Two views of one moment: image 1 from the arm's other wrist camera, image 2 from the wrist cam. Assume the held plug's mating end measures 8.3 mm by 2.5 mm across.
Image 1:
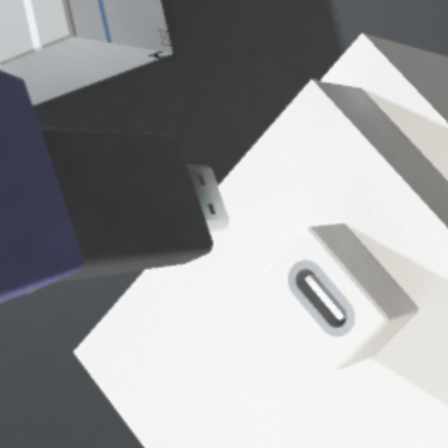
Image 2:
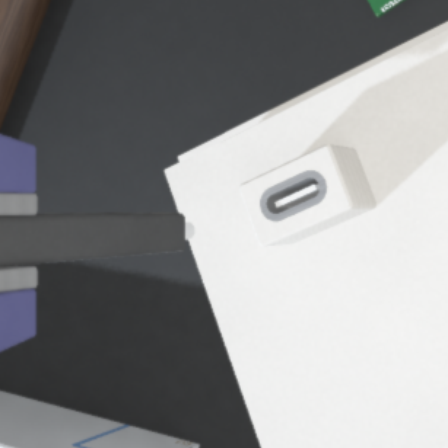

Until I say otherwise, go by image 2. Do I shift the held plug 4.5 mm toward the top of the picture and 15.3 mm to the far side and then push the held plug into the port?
No. That move goes the wrong way. Turn the held plug 22° counterclockwise, as seen from its tail end. Move the held plug 4.5 mm toward the top of the picture and 15.3 mm to the near side. Then slide it straight in.
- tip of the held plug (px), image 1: [213, 197]
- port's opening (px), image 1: [321, 298]
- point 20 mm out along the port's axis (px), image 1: [233, 318]
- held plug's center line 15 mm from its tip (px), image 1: [136, 200]
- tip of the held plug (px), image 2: [170, 230]
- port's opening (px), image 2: [292, 196]
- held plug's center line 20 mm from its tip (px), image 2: [79, 234]
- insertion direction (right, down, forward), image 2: [0.40, 0.00, 0.92]
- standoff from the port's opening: 7.8 mm
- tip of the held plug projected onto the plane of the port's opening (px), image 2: [199, 228]
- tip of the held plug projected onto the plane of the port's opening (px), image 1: [247, 196]
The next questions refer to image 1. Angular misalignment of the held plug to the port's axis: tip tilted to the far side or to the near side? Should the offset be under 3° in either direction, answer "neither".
neither
